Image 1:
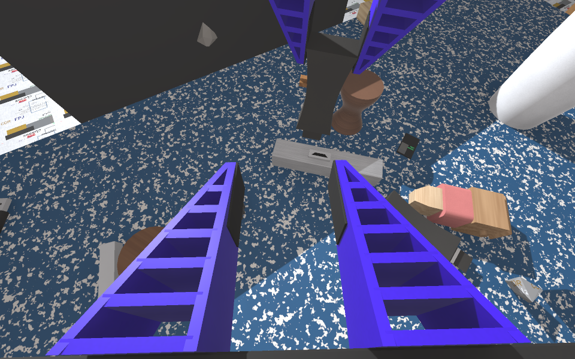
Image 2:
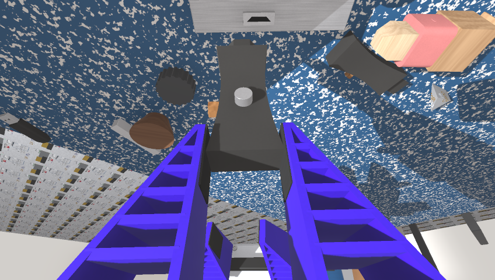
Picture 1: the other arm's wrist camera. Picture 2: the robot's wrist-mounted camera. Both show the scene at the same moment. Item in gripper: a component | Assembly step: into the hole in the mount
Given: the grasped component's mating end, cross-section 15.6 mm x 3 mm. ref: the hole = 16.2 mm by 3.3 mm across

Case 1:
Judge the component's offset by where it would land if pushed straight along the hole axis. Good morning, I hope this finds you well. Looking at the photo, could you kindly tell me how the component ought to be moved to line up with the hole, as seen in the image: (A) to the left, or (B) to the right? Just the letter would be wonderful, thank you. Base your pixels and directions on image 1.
B
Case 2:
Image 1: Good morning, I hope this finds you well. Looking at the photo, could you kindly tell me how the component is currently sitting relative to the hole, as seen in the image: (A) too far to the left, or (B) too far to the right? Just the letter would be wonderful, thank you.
A
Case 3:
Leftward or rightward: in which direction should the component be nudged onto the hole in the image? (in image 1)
Rightward
